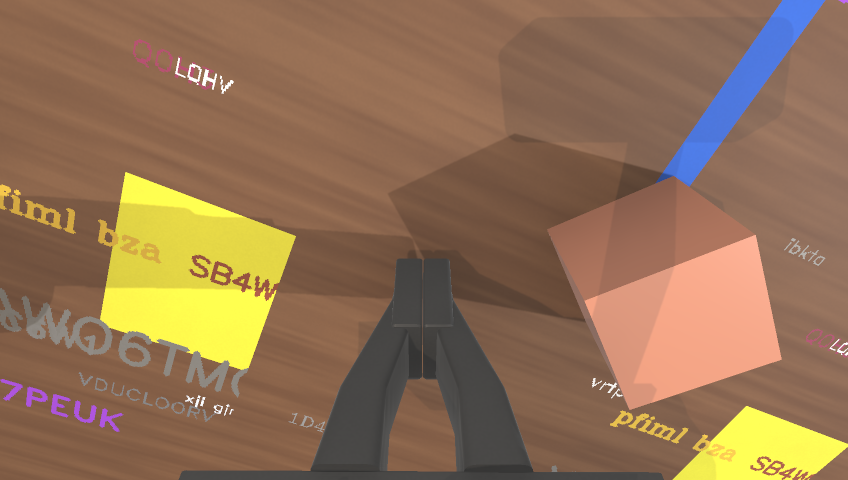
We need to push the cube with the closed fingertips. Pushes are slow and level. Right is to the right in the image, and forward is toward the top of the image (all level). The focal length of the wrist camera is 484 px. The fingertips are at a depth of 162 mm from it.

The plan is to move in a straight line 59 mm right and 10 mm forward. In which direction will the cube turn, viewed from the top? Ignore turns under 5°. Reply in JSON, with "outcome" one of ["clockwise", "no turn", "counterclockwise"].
{"outcome": "clockwise"}

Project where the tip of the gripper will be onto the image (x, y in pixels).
[604, 258]

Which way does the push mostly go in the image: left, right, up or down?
right

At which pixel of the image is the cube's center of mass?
[652, 288]
